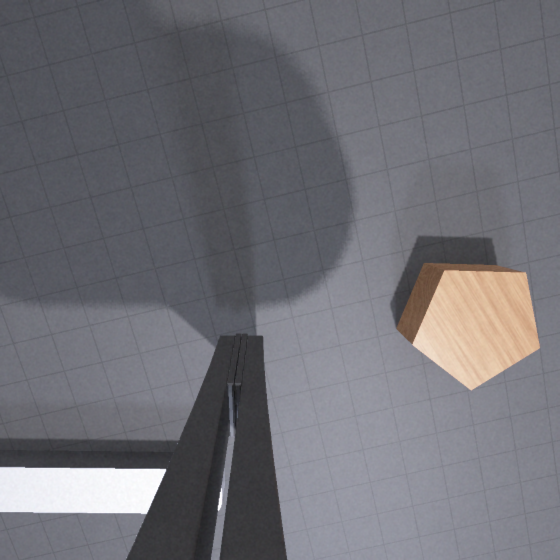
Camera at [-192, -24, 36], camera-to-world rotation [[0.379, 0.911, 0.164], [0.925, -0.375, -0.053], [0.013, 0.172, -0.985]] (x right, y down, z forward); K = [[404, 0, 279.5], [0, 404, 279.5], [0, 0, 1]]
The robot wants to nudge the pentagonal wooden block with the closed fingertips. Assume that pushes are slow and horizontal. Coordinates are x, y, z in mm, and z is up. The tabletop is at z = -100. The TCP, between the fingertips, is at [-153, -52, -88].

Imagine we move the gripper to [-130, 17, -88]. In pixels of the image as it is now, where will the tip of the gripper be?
[466, 340]

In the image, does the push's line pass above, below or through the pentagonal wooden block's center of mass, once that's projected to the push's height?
Below it

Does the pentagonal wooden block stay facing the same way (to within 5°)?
No

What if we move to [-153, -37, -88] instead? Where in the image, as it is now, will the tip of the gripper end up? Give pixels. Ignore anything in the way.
[285, 339]

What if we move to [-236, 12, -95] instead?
[330, 26]
